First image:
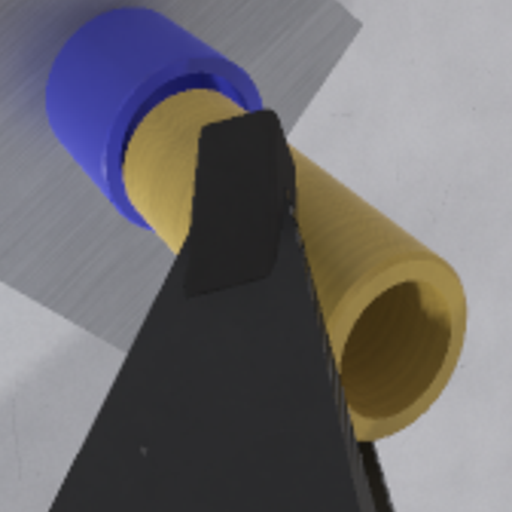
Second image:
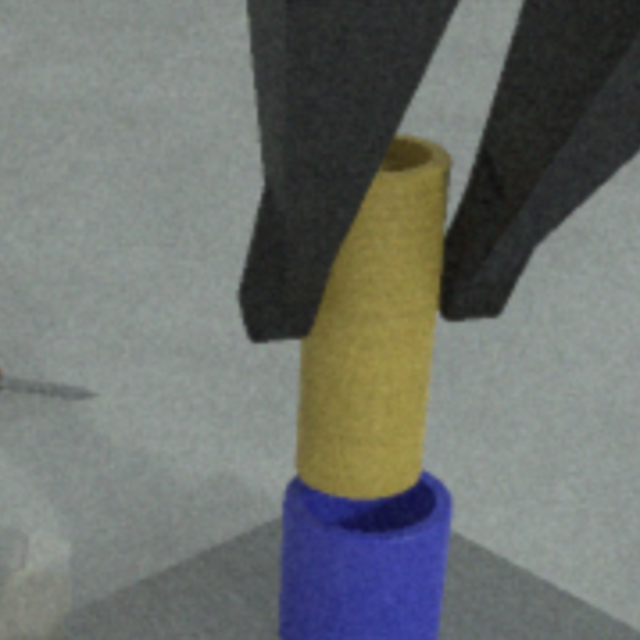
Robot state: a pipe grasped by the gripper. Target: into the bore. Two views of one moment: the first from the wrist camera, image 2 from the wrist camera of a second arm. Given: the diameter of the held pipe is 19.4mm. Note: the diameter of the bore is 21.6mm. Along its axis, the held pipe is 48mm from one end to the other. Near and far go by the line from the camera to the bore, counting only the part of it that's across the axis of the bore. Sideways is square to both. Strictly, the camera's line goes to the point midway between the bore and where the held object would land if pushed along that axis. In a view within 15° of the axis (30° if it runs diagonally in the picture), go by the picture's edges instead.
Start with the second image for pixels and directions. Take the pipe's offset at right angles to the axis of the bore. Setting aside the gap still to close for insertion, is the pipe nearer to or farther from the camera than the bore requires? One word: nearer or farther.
nearer
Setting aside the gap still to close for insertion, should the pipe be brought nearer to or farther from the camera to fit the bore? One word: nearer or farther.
farther
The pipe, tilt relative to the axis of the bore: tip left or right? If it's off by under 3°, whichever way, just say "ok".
ok
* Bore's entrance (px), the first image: [188, 143]
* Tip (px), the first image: [187, 156]
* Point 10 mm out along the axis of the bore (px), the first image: [219, 171]
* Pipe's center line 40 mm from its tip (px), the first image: [350, 306]
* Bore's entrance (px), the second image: [367, 496]
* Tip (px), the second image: [357, 466]
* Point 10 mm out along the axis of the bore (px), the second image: [372, 440]
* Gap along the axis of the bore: 7.3 mm
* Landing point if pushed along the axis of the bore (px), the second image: [354, 507]
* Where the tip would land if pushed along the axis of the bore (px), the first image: [166, 137]
